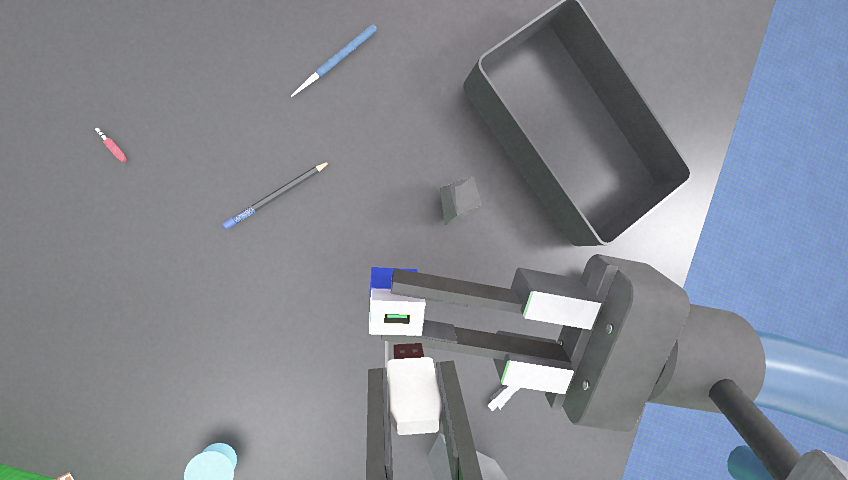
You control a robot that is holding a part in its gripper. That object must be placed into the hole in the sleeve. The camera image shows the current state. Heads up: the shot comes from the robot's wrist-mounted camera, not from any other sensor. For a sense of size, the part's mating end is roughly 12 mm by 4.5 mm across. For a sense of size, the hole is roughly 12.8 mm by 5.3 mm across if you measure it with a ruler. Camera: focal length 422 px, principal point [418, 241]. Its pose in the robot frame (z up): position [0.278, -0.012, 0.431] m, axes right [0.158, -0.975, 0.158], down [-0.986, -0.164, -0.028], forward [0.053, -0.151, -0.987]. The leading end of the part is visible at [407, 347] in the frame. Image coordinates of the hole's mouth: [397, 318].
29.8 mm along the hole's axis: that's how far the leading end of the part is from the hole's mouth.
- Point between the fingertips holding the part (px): [412, 382]
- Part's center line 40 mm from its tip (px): [416, 417]
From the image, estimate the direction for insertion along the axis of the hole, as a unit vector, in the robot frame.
[0.37, 0.02, -0.93]
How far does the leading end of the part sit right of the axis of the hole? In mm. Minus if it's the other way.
3.0
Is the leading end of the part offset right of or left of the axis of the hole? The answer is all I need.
Right
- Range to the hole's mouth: 21.1 cm
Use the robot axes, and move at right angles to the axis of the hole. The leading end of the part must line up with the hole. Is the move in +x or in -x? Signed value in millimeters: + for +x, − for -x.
-3.6
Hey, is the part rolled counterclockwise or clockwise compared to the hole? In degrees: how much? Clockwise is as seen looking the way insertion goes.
Counterclockwise, 5.7°
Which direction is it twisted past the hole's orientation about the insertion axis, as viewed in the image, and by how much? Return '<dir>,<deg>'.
counterclockwise,5.7
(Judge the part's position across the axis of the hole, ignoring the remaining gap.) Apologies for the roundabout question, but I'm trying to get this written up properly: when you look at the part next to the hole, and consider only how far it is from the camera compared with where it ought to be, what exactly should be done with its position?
Move it farther from the camera
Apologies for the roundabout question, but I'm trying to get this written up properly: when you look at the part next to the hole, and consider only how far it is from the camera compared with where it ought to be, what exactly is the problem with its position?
It's too close to the camera
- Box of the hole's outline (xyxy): [383, 313, 410, 323]
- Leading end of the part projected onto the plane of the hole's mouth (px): [402, 312]
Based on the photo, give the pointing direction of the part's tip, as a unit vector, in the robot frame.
[0.37, 0.01, -0.93]
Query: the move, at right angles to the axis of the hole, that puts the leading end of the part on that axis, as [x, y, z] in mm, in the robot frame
[-3.6, 1.9, -1.4]
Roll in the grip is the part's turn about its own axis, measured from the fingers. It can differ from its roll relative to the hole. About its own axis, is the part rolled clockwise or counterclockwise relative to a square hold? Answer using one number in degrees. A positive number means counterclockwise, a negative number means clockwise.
-3.4
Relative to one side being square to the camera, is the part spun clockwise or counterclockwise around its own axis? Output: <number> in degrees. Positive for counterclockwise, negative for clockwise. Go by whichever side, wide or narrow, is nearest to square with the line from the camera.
-6.0
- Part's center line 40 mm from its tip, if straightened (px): [417, 417]
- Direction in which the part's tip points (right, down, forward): [-0.10, -0.35, 0.93]
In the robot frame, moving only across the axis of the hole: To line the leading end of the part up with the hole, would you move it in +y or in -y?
+y
